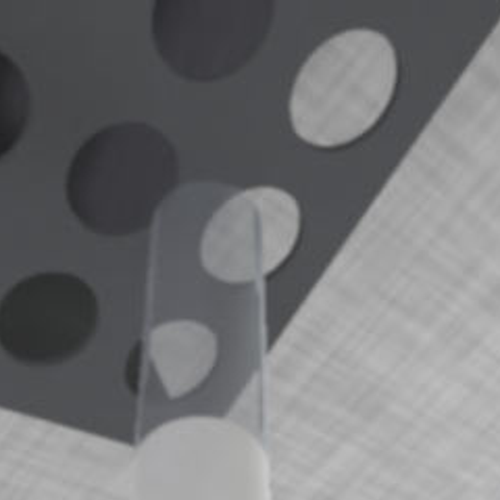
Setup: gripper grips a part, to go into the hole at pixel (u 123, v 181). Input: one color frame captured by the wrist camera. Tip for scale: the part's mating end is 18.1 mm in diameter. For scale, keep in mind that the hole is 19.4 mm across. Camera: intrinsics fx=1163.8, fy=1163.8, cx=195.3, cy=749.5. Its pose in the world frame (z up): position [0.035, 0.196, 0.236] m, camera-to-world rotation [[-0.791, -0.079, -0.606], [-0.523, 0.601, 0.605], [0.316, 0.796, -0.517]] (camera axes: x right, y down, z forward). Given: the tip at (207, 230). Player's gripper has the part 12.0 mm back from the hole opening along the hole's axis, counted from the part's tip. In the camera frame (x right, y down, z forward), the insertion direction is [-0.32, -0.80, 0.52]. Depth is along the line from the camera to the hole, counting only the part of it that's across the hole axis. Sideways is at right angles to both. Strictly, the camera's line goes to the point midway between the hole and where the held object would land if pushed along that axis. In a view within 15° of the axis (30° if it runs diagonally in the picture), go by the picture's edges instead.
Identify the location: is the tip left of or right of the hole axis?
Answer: right

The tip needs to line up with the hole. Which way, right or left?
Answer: left

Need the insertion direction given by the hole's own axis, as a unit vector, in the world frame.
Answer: [0.00, 0.00, -1.00]

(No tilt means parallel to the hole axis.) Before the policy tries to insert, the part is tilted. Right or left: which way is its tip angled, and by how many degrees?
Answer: Right, 16.8 degrees

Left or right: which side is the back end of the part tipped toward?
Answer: Left

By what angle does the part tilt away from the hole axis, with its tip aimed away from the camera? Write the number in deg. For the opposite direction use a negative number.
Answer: 10.5

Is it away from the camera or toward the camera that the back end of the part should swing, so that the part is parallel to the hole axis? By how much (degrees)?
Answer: away, 10.5 degrees

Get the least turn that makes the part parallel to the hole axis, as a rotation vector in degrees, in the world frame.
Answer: [9, -18, 0]

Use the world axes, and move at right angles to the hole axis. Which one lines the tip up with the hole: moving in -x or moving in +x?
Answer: +x

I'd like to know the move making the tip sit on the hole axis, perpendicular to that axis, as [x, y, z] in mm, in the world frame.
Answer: [10.7, 2.9, 0.0]

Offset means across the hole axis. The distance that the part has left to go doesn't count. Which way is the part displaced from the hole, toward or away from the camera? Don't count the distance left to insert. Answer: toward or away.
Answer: away

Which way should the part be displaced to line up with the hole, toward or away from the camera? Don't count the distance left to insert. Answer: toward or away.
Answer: toward
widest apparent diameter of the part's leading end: 100 px
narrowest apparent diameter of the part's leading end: 93 px
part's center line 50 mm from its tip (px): (201, 433)
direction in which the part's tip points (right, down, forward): [0.02, -0.82, 0.57]
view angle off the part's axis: 30.9 degrees
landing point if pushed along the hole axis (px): (184, 190)
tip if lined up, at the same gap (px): (144, 222)
